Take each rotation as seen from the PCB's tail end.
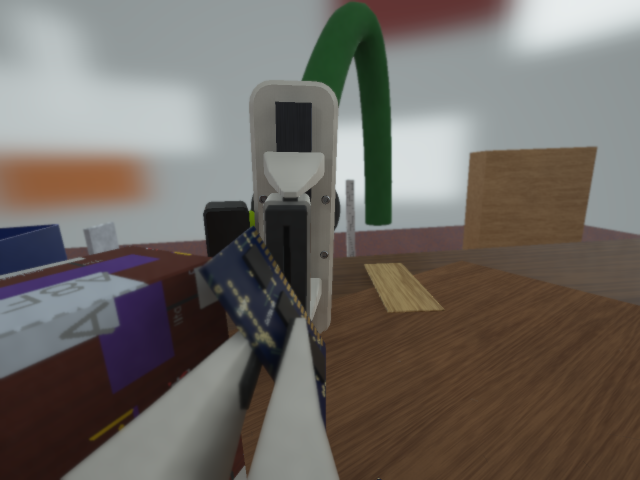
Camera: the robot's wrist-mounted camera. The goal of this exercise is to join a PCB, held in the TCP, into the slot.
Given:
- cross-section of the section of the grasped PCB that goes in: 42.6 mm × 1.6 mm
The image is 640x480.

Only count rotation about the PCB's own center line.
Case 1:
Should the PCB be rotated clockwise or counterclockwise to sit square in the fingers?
clockwise
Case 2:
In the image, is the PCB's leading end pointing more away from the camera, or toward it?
away
